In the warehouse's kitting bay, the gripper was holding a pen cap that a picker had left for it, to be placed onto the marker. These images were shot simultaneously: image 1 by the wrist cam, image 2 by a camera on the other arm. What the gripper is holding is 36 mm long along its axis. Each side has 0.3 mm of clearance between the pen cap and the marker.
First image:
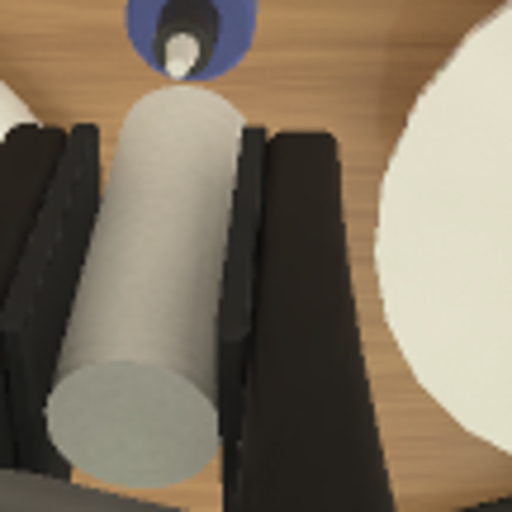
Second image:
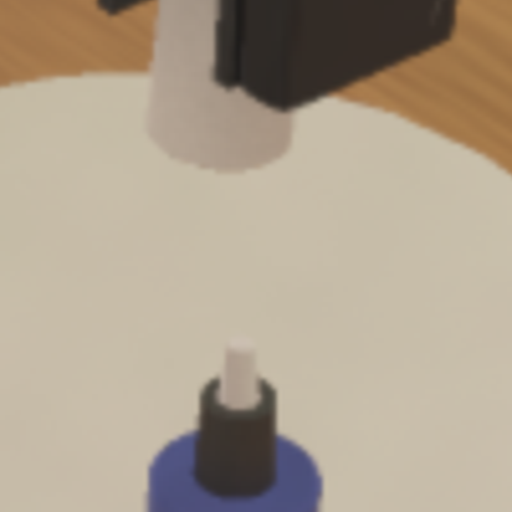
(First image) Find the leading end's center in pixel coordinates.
[186, 141]
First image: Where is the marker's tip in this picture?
[177, 68]
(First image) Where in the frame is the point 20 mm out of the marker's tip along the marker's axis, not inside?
[152, 158]
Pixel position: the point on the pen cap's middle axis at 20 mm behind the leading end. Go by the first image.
[159, 281]
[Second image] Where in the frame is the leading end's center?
[218, 134]
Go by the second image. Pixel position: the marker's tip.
[241, 343]
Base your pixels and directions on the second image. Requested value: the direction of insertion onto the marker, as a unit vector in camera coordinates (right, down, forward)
[0.00, 0.81, 0.59]
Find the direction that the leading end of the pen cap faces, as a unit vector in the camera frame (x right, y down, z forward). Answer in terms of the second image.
[-0.08, 0.84, 0.54]
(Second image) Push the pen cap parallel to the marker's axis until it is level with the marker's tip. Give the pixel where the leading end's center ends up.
[210, 332]
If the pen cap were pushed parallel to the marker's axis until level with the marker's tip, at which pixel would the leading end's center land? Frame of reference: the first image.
[204, 60]
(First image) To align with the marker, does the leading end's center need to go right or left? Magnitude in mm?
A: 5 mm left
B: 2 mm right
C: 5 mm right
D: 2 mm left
D
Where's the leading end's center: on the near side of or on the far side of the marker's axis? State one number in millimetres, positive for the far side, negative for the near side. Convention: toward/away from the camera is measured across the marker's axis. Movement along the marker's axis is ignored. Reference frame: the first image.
-1
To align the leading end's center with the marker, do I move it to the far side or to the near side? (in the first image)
Far side
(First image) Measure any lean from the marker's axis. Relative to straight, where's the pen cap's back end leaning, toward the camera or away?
It's leaning away from the camera.
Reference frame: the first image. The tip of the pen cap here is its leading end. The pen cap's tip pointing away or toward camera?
toward
